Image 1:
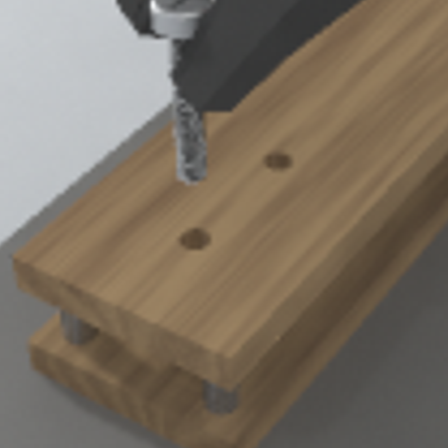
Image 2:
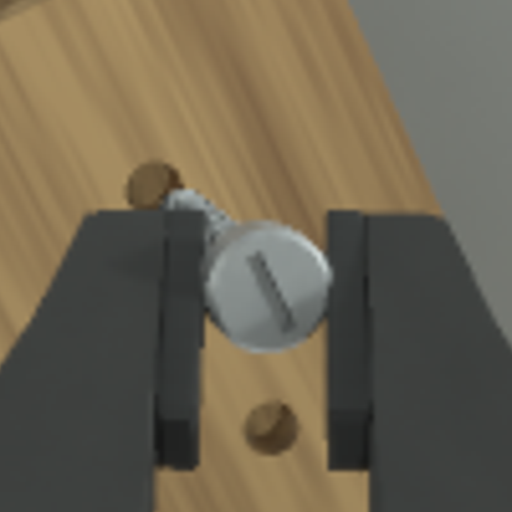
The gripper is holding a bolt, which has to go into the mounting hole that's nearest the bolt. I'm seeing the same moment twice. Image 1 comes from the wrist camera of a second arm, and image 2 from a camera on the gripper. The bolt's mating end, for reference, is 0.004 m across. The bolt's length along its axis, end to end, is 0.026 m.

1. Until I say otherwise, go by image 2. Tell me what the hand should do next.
It's lined up and straight, so guide it straight in.
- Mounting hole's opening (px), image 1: (195, 239)
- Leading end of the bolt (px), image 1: (192, 174)
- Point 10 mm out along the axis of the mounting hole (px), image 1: (192, 181)
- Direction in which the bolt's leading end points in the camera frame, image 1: [0.04, 0.68, 0.73]
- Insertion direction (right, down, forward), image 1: [0.04, 0.68, 0.73]
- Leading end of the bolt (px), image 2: (182, 216)
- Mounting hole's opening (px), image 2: (154, 190)
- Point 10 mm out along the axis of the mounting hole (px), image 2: (181, 213)
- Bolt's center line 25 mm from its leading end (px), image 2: (265, 288)
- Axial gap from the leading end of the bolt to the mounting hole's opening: 11.2 mm
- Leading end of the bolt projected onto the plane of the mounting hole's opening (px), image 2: (152, 190)
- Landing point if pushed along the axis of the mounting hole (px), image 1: (195, 240)
